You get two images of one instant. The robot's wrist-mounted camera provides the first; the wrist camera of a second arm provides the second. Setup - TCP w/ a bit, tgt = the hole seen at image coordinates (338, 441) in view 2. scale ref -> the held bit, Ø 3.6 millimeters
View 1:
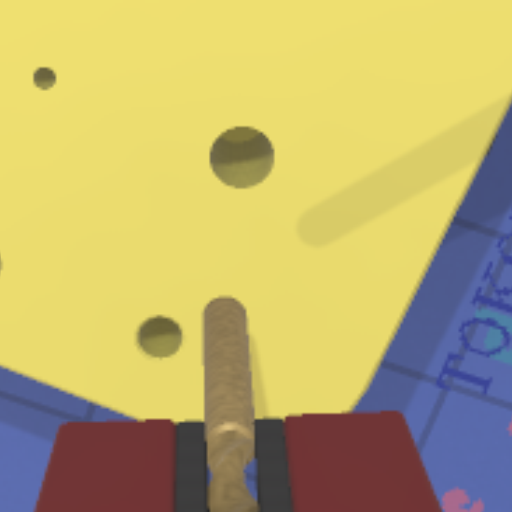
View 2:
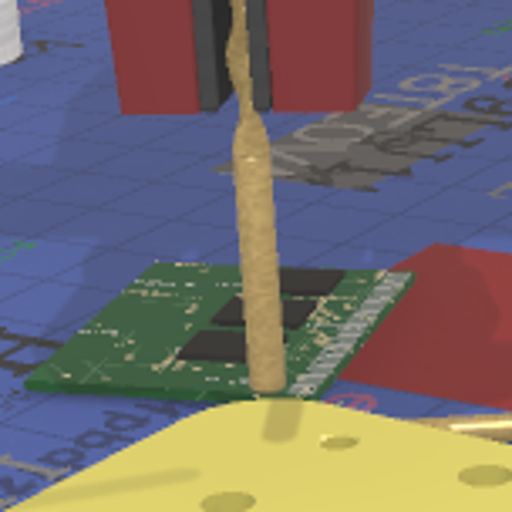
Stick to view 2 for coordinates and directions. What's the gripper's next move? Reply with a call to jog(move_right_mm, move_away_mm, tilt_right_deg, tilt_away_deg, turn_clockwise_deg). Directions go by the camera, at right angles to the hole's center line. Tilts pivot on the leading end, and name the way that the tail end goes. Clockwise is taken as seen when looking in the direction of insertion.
jog(6.7, 3.7, 0, 0, 0)
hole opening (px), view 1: (160, 338)
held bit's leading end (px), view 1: (224, 315)
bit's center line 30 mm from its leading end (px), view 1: (232, 489)
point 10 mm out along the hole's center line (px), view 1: (158, 387)
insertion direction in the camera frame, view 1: [0.08, -0.33, 0.94]
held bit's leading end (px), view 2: (268, 388)
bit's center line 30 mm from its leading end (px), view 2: (247, 93)
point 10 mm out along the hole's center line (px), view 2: (332, 348)
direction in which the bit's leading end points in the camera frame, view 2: [0.09, 0.93, 0.36]
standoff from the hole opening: 7.7 mm
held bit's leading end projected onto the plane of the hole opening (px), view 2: (273, 459)
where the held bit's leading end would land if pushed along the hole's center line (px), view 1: (223, 281)

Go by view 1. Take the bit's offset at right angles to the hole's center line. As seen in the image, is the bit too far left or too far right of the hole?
Too far right

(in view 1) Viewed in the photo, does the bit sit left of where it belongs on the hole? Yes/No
No
